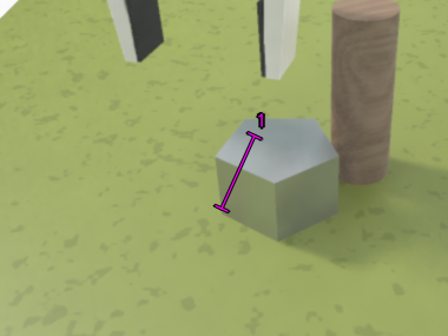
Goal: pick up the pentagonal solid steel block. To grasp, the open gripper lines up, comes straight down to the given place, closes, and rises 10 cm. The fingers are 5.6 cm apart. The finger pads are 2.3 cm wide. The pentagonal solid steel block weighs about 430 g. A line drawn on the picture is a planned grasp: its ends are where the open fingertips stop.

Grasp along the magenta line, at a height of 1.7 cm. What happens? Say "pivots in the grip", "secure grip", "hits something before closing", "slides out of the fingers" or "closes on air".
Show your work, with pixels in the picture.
Open fingertips: (221, 208) and (254, 135)
Way in: clear.
The fingers overlap it by 1.4 cm from their tips.
Width at the pads: 4.2 cm
Once gripped, the pads press on it about 20° from head-on.
Weight: about 430 g
Center of mass: (279, 174), 1.7 cm horizontally from the middle of where it's gripped
The pads can hold that.
Answer: secure grip
